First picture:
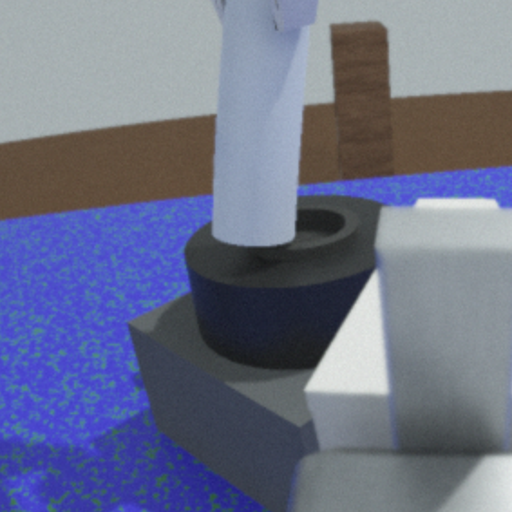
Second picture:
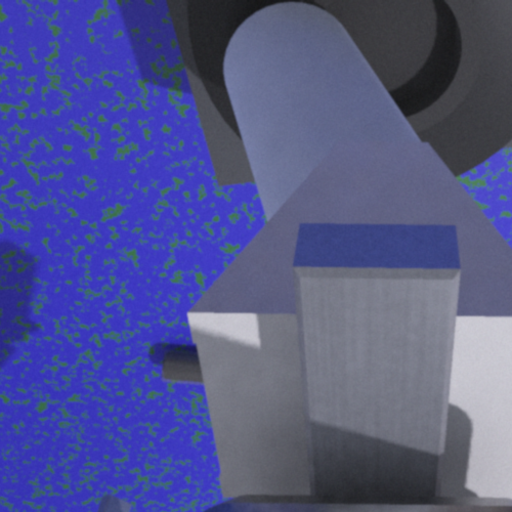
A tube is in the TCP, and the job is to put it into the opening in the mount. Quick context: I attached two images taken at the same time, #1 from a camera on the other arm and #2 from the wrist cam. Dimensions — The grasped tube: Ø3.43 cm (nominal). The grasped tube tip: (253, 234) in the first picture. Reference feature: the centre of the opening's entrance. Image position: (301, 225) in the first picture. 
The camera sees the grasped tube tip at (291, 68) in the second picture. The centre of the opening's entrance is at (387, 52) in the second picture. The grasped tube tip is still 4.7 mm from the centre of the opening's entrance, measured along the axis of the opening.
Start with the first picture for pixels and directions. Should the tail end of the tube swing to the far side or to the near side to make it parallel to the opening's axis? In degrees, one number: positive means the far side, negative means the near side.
-6
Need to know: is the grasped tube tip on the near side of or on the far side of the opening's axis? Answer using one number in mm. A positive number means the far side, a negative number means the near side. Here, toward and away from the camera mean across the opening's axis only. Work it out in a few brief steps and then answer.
The first picture: tip at (253, 234), opening at (301, 225)
The second picture: tip at (291, 68), opening at (387, 52)
Let g be the gap along the axis, d the offset away from the first picture's camera, and s the offset to the right in the first picture
s ≈ -20.7 mm
In the first picture it looks -1.4 mm out along the axis: 0.93 g + 0.37 d + 0.01 s = -1.4
In the second picture it looks -1.5 mm out along the axis: 0.39 g - 0.66 d + 0.64 s = -1.5
Solving: g = 4.7 mm, d = -15.0 mm
Answer: -15.0
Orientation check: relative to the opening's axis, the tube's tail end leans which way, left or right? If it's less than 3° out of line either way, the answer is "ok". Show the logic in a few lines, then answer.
Tip at (253, 234)
50 mm back along its center line: (259, 112)
If it were straight, that would be at (238, 115)
The difference has a component of 20.6 px right
At about 2.52 px/mm, that's 20.6 / 2.52 = 8.2 mm
Its tail end leans asin(8.2 / 50) = 9° that way, so its tip points left
Answer: Right
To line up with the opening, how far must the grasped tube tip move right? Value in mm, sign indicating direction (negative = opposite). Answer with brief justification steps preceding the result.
Tip at (253, 234), opening at (301, 225)
Gap along the axis ≈ 4.7 mm
Pushed straight in, it lands at (254, 244)
Its miss has a component of 48.3 px left
Scale that way ≈ 2.33 px/mm
Offset = 48.3 / 2.33 = 20.7 mm
Answer: 20.7
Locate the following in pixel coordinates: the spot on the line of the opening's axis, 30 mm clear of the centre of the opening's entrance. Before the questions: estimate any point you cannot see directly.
(294, 159)
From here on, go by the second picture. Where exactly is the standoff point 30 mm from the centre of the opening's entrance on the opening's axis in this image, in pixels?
(398, 103)
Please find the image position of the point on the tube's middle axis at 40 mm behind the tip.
(325, 140)
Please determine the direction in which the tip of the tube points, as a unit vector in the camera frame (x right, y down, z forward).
[-0.29, -0.59, 0.76]
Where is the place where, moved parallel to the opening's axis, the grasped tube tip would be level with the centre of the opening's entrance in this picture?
(291, 61)
